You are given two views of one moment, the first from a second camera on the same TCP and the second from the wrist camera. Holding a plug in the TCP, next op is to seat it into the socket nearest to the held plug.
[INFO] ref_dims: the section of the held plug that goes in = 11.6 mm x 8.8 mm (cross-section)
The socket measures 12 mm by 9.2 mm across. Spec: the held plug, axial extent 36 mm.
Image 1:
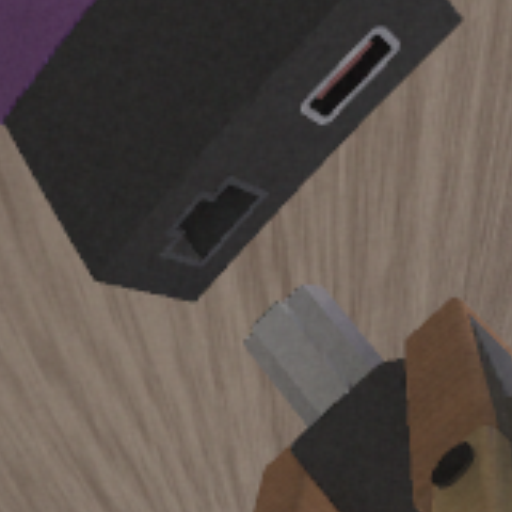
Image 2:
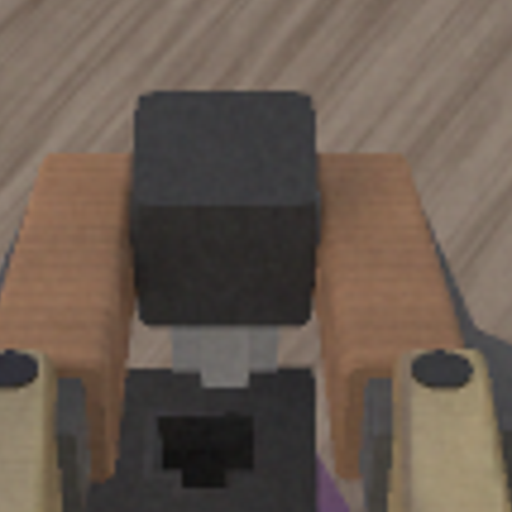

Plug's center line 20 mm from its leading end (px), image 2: [224, 245]
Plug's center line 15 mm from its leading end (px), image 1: [351, 400]
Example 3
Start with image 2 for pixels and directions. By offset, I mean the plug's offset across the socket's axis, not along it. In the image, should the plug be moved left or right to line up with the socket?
Left
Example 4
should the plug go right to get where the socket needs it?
no
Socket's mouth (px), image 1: [214, 223]
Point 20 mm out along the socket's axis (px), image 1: [297, 334]
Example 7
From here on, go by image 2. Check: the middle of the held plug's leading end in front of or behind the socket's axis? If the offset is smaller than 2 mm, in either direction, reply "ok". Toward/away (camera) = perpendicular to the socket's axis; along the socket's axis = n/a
Behind
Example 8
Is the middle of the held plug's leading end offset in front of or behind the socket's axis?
Behind
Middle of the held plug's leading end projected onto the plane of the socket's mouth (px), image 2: [227, 380]
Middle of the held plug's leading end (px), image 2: [224, 345]
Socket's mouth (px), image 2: [203, 443]
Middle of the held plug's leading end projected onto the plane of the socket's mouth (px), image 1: [234, 250]
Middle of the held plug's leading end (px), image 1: [281, 313]
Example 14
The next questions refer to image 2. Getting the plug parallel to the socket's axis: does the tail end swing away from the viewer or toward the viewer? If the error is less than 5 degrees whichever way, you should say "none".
Toward
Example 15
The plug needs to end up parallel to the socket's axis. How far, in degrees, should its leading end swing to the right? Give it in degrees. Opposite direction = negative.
+3
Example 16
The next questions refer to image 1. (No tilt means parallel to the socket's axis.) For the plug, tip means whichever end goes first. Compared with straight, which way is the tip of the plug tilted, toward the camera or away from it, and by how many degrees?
Toward the camera, 9°
